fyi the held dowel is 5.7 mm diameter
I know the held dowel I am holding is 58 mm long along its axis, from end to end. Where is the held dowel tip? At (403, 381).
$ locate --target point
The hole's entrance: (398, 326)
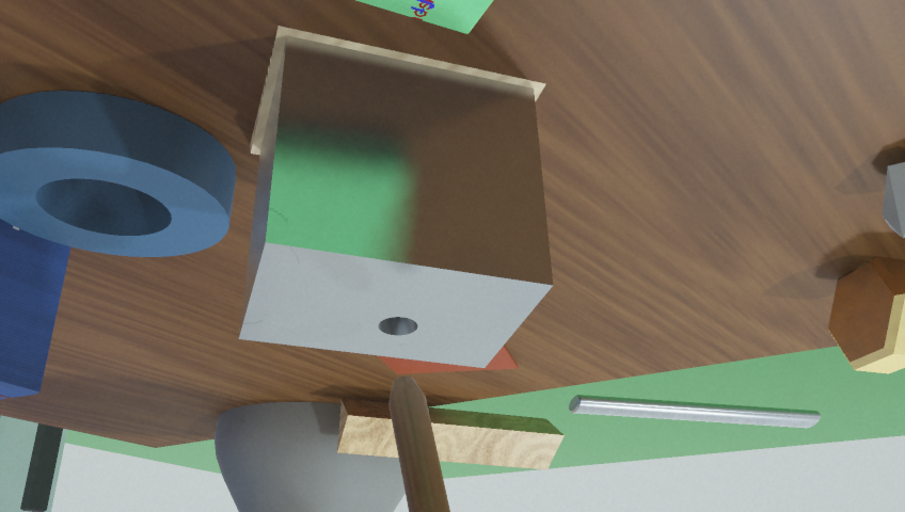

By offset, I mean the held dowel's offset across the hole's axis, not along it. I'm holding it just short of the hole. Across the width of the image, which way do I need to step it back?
To the left.
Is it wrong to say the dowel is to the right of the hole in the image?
No
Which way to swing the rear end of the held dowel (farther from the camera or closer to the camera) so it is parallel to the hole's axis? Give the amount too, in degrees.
Farther, 6 deg
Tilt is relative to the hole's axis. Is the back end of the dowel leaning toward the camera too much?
Yes
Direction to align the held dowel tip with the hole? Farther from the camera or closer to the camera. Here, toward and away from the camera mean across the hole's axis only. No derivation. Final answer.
Farther
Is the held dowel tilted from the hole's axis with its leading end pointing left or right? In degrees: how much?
Left, 10 deg
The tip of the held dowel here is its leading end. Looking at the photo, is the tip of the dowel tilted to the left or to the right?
To the left.
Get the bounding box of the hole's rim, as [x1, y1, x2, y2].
[378, 317, 417, 335]
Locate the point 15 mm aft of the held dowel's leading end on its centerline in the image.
(421, 471)
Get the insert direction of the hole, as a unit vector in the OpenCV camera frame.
[-0.03, -0.85, 0.53]
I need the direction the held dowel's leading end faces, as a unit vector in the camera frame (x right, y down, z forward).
[-0.21, -0.78, 0.59]
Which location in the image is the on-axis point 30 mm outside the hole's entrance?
(396, 511)
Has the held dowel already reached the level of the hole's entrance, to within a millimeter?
No
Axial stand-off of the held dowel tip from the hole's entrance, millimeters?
10.8 mm
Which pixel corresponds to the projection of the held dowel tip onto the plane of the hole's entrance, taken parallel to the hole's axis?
(403, 318)
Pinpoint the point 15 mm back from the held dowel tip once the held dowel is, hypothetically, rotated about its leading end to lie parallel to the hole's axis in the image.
(402, 477)
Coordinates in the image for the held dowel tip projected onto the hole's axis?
(397, 388)
